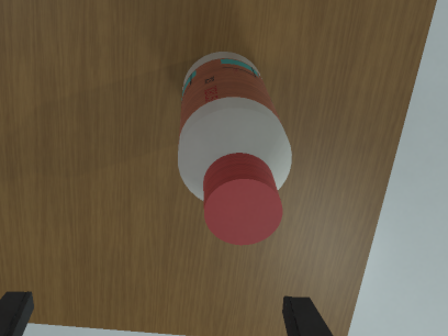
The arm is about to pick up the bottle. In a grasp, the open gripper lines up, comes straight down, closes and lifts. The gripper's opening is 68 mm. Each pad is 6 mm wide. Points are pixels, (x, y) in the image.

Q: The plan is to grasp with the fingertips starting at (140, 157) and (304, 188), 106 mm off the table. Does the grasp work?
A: Yes.
